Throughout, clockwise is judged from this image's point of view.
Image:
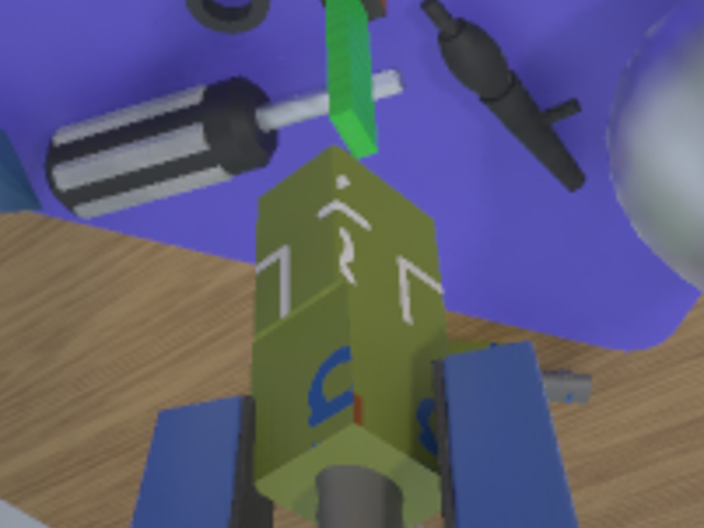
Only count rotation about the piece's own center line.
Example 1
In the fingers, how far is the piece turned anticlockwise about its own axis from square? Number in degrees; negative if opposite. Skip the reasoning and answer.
29
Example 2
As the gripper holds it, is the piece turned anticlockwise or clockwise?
Anticlockwise
